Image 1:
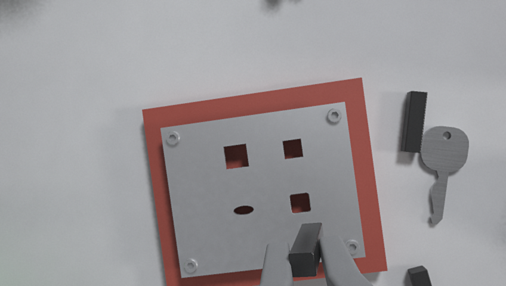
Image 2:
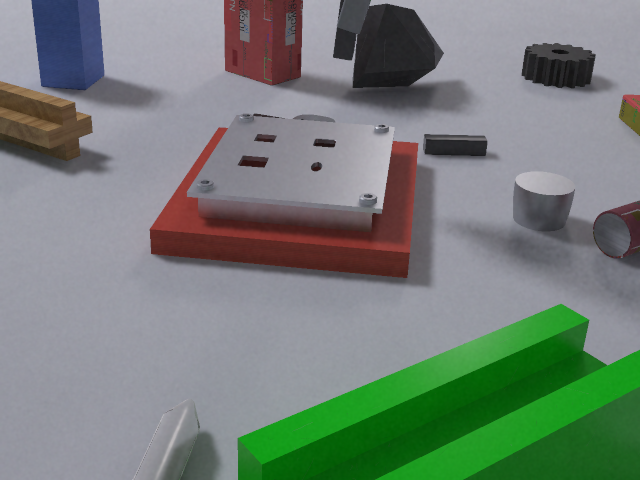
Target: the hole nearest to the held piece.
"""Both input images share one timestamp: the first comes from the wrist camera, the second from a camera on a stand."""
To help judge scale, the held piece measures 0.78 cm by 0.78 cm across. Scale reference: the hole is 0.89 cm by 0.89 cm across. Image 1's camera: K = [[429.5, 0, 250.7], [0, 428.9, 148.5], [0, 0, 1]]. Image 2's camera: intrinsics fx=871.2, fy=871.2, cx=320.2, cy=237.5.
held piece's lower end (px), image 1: (312, 233)
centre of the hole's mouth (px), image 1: (300, 203)
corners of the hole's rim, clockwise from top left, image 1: (289, 194), (308, 192), (311, 211), (291, 214)
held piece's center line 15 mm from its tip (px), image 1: (307, 248)
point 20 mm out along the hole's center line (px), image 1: (302, 210)
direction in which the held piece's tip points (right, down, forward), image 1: [0.25, -0.15, 0.96]
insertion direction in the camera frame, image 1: [0.08, -0.03, 1.00]
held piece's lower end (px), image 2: (343, 55)
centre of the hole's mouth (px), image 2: (324, 142)
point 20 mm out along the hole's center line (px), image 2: (326, 96)
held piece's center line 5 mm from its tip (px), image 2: (345, 43)
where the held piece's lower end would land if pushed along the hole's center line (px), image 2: (339, 141)
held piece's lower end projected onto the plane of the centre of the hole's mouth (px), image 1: (307, 215)

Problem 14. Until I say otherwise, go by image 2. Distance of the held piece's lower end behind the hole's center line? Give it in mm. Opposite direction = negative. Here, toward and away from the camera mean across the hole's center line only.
1.9

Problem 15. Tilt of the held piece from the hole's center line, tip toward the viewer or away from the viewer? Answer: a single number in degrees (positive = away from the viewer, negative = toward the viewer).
12

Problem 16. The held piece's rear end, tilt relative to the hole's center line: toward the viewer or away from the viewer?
toward

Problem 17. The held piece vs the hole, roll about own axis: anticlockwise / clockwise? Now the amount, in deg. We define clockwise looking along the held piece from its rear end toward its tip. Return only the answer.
0 deg

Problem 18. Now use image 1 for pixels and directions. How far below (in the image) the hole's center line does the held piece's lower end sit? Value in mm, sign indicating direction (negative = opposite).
5.4

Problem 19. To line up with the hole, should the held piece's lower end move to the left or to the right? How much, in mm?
3.3 mm left

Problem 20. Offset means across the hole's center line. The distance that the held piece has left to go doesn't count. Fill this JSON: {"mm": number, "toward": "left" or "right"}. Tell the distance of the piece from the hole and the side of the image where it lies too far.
{"mm": 3.3, "toward": "right"}

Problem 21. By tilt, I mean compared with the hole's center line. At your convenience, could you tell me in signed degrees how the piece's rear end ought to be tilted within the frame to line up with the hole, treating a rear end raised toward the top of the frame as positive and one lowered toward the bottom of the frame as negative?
+7°

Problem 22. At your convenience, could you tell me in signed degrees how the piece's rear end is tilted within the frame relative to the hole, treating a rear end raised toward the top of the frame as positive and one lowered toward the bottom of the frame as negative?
-7°
